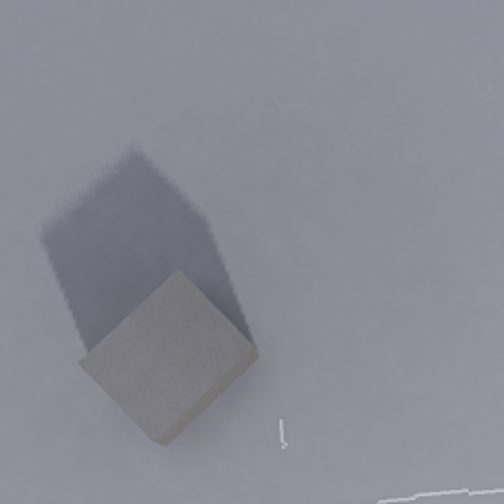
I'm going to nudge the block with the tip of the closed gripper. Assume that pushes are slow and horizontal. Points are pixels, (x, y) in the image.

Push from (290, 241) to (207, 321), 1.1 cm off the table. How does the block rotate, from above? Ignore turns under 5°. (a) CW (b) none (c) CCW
b
